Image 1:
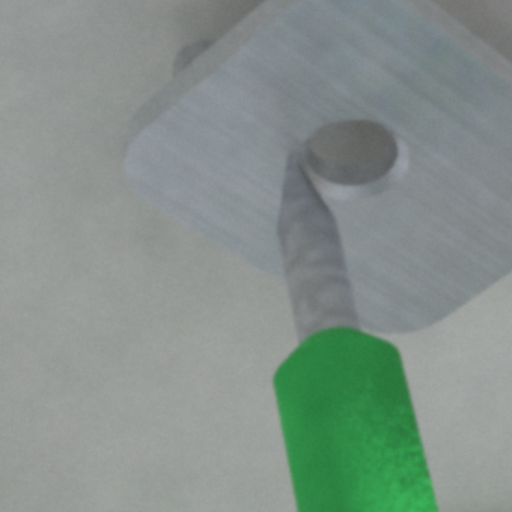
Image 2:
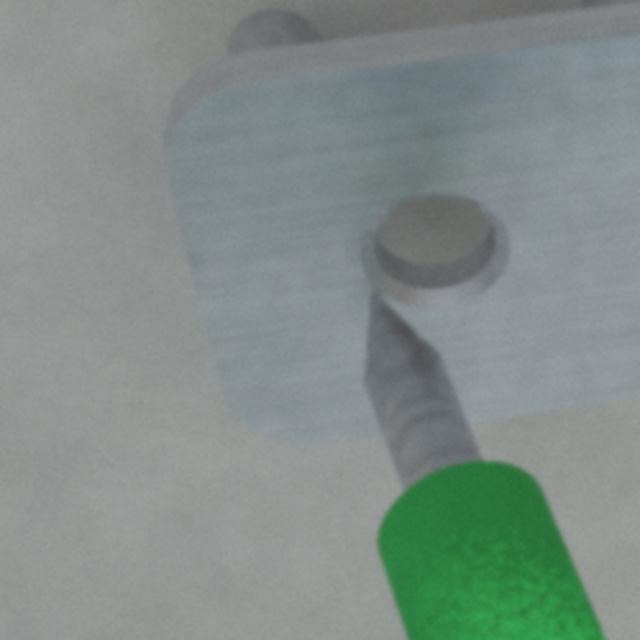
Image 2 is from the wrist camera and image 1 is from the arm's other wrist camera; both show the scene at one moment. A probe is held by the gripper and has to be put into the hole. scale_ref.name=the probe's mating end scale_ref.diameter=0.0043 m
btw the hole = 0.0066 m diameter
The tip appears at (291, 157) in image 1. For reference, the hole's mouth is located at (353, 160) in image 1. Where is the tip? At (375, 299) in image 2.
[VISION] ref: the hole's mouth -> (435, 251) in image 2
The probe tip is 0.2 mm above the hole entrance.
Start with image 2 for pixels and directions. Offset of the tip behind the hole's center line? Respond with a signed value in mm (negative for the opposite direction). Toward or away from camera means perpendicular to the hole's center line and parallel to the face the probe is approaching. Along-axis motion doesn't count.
2.9
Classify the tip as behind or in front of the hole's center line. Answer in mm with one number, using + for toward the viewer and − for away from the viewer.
-2.9
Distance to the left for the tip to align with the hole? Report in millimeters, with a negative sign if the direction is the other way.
-3.4
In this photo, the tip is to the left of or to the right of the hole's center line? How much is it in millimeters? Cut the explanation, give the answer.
Left, 3.4 mm
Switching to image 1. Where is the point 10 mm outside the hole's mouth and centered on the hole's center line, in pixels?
(361, 261)
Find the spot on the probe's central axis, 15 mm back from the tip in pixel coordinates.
(329, 332)
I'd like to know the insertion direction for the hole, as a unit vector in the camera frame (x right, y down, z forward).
[-0.13, -0.70, 0.70]
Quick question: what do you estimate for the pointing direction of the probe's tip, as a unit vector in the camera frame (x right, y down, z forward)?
[-0.25, -0.79, 0.56]
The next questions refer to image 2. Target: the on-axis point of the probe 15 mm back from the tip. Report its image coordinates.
(446, 483)
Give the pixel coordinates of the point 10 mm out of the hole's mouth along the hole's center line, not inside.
(446, 375)
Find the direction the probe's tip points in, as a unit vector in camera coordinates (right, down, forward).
[-0.38, -0.58, 0.72]
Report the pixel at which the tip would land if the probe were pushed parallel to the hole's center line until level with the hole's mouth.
(375, 296)
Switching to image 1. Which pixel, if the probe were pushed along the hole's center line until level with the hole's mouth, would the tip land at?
(291, 155)
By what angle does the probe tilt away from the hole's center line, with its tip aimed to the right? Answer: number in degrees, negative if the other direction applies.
-7
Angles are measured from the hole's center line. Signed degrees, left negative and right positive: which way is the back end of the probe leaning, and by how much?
+7°
